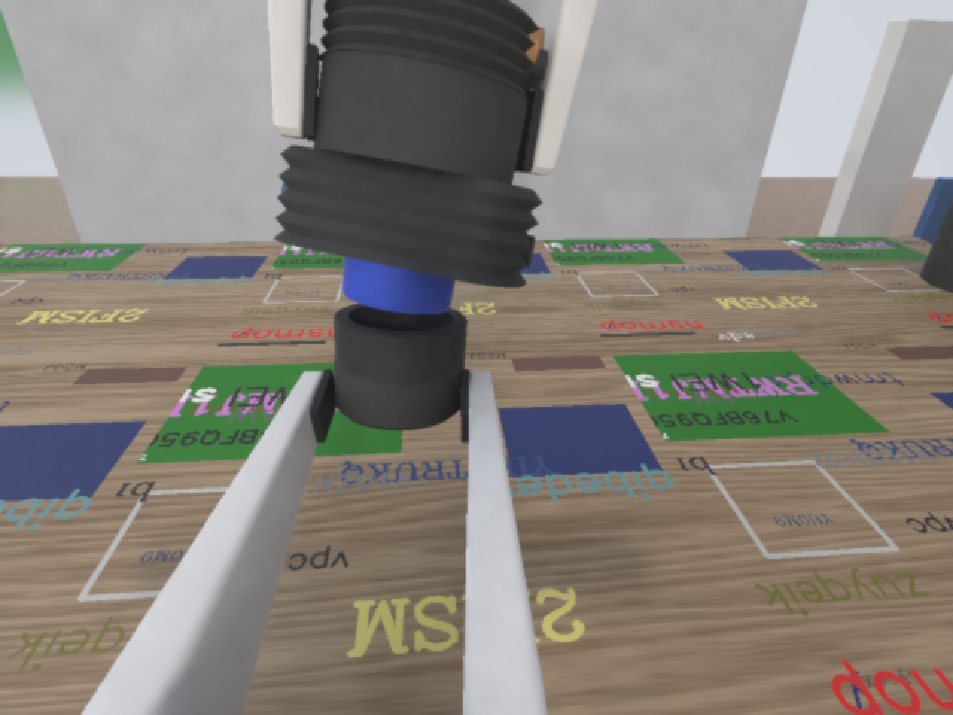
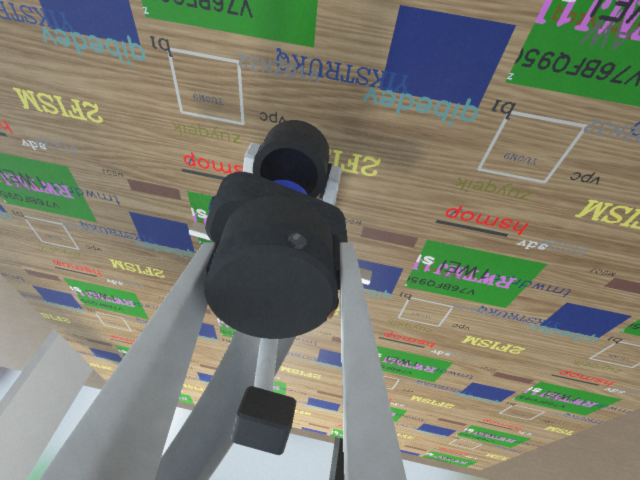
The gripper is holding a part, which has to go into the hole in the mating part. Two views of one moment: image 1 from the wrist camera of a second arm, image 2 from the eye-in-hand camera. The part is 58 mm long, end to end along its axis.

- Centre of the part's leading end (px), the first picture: (396, 300)
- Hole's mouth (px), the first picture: (401, 315)
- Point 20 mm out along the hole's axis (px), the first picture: (403, 233)
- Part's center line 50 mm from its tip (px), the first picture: (431, 58)
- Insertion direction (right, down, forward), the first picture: [-0.07, 0.95, 0.32]
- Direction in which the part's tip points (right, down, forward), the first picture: [-0.18, 0.95, 0.26]
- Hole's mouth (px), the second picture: (288, 175)
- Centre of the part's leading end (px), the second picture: (282, 202)
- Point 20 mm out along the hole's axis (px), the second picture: (280, 199)
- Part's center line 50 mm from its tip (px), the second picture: (273, 281)
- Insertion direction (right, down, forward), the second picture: [0.10, -0.62, 0.78]
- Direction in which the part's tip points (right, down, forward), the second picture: [-0.02, -0.60, 0.80]
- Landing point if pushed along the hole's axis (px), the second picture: (285, 195)
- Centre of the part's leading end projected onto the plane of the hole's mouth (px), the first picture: (396, 328)
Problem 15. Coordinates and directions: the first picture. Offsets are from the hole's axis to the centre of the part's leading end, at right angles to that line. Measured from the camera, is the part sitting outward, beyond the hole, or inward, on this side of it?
Inward
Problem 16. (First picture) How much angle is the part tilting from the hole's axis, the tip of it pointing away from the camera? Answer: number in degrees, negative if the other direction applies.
-2
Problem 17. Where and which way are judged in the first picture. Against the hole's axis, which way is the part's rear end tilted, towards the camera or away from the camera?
Away
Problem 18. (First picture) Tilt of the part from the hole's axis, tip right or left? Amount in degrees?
Left, 7 degrees
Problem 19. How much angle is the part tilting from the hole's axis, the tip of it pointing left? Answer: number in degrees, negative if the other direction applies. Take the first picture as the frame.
7
